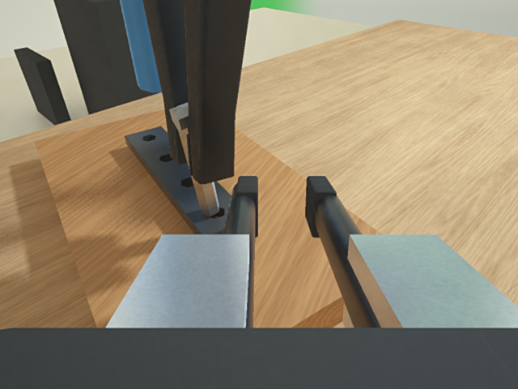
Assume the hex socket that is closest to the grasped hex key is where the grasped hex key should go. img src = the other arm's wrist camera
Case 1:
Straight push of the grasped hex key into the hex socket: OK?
Not yet. Tilt the grasped hex key's tail end 5° right and 10° away from the camera, pivoting on its tip. Move the grasped hex key 0.2 cm right. Then guide it straight in.

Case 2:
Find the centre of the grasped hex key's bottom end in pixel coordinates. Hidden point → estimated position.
(210,209)

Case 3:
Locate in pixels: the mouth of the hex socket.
(215,212)

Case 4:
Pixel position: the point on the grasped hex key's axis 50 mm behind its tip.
(190,131)

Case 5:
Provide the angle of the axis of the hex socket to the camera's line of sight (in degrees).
51°

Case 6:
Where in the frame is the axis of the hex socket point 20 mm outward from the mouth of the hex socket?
(212,180)

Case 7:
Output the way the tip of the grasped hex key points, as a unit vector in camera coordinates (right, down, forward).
[0.07, 0.68, 0.73]

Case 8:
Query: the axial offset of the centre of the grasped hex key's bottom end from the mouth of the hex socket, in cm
0.2 cm

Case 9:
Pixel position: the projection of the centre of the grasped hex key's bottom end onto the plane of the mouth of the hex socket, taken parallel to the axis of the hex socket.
(211,212)
